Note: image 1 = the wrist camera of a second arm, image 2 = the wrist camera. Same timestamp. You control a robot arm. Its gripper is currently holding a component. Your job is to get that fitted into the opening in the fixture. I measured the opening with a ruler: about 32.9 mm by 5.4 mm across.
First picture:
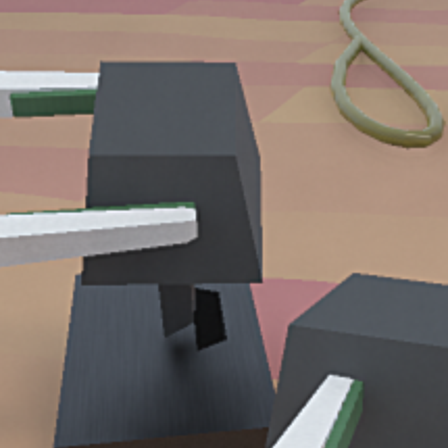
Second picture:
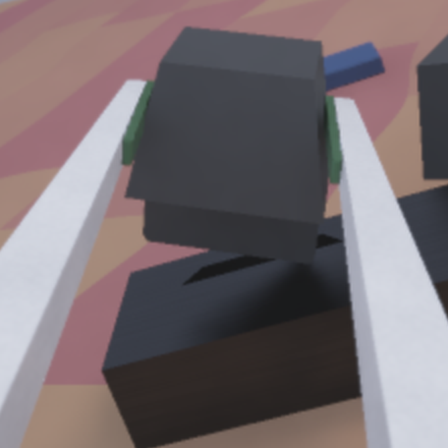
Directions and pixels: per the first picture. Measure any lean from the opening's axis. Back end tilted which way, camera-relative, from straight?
Toward the camera.
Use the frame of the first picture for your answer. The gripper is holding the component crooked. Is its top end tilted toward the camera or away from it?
toward
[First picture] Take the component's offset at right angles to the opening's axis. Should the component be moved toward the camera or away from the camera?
toward the camera
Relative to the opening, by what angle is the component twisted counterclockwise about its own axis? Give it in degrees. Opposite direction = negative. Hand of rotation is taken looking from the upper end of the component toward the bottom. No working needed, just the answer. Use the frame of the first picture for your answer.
-5
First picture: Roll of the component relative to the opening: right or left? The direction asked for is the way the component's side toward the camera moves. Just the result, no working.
left
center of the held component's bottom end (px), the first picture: [182, 278]
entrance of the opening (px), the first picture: [208, 315]
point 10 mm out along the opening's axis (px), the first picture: [204, 264]
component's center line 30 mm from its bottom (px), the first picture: [169, 148]
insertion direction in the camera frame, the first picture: [0.00, 0.91, 0.41]
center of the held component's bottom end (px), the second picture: [229, 246]
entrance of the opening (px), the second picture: [261, 257]
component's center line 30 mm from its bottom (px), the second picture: [241, 96]
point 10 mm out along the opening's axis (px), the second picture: [245, 212]
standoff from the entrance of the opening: 6.1 mm
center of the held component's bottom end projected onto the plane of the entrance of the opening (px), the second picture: [239, 273]
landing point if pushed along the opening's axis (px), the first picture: [184, 309]
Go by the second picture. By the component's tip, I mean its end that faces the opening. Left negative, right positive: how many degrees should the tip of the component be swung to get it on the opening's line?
23°
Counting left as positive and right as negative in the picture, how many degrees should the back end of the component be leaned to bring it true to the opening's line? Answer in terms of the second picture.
23°
